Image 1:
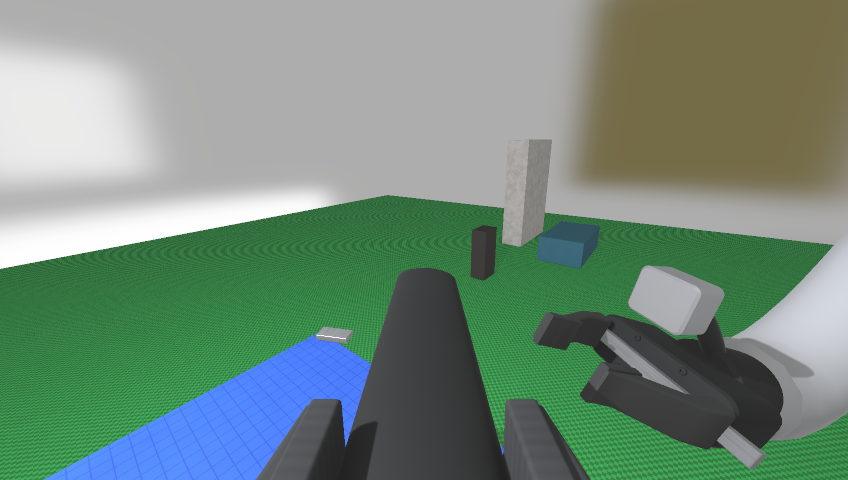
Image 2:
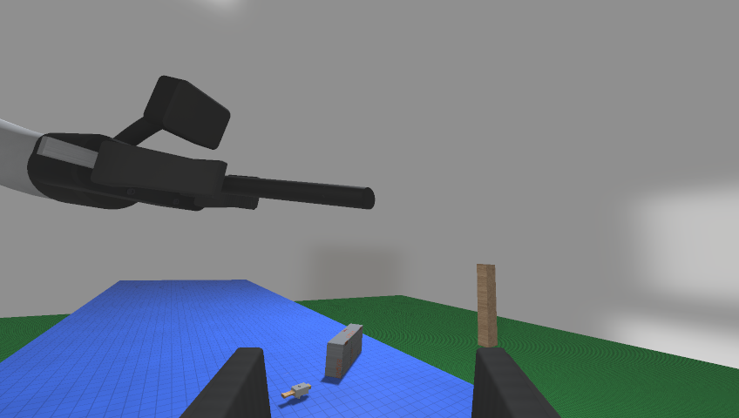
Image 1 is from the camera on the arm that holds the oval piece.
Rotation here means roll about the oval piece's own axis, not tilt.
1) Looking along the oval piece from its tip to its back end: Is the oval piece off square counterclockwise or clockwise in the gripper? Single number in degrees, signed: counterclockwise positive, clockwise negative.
4
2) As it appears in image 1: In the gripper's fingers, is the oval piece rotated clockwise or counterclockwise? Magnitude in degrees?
clockwise, 4°
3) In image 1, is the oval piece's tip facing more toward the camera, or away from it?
away
